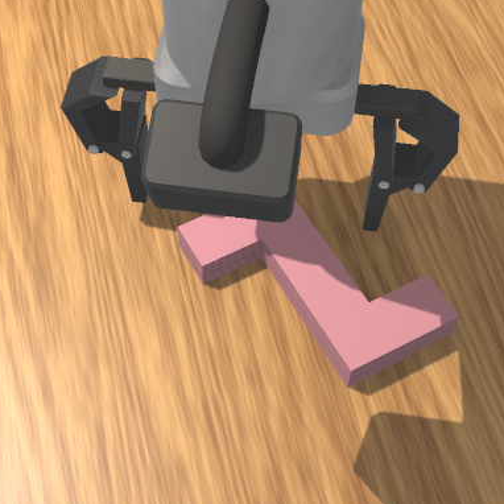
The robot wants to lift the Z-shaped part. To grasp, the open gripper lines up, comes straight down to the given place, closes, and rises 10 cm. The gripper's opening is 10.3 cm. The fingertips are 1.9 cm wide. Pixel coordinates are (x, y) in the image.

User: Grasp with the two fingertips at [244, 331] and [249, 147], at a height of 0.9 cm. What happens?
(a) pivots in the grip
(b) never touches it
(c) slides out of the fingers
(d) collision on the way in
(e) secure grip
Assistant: e
